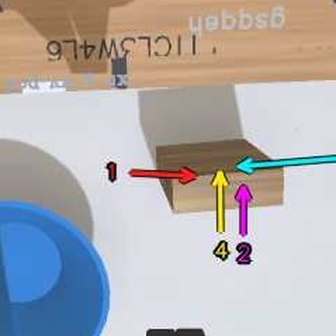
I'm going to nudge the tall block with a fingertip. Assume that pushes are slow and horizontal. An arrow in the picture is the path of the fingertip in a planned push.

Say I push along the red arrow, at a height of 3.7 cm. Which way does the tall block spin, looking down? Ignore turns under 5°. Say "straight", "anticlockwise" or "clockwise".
straight
